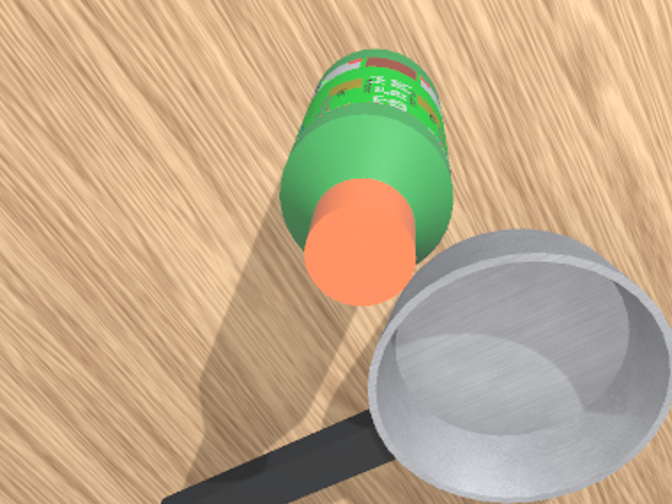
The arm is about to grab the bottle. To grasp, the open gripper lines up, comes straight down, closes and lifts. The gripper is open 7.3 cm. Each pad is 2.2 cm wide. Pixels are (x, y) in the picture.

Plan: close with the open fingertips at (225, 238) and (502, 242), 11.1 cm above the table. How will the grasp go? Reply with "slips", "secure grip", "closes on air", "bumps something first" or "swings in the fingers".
secure grip
